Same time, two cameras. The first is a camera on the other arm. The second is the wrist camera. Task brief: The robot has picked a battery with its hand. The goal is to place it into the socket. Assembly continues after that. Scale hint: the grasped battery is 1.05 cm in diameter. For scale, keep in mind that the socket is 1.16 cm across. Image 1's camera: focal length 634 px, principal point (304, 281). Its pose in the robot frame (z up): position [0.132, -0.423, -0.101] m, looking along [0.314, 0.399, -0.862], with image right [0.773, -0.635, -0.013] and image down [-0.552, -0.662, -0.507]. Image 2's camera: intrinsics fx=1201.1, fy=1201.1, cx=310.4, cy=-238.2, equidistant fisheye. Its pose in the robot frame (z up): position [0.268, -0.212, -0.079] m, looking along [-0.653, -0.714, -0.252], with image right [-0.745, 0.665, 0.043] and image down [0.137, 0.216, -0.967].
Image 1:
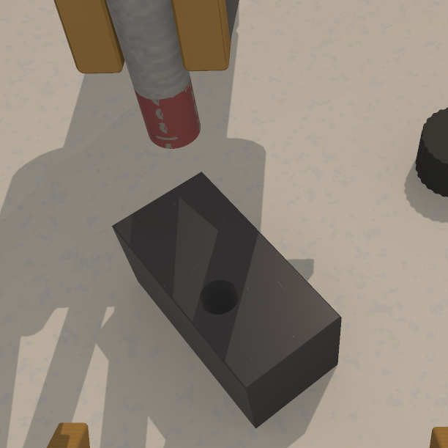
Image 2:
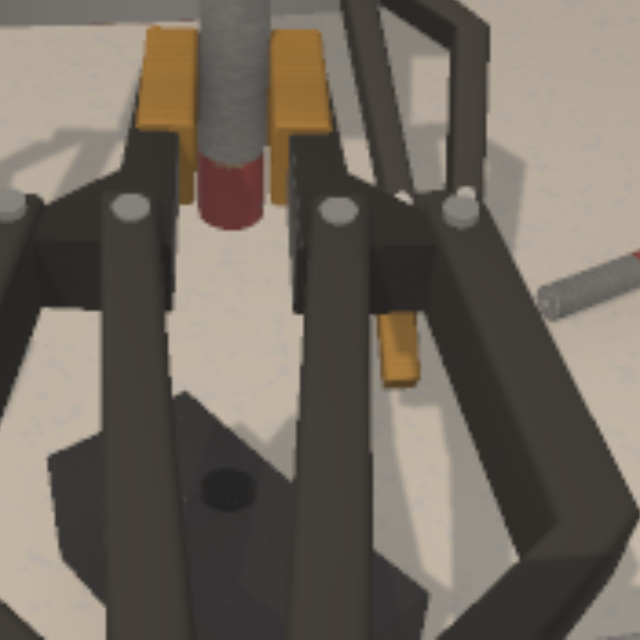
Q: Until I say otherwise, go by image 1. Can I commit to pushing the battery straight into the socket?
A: Yes. It's lined up and straight, so guide it straight in.
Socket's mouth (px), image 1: (219, 297)
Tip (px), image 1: (174, 130)
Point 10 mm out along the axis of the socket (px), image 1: (214, 279)
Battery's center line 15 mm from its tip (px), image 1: (159, 71)
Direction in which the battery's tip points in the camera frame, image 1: [0.01, 0.51, 0.86]
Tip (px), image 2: (231, 212)
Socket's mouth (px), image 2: (228, 489)
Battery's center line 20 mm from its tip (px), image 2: (232, 108)
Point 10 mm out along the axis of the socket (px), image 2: (228, 456)
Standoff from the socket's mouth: 68.9 mm
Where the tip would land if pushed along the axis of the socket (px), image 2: (228, 489)
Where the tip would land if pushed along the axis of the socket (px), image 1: (219, 297)
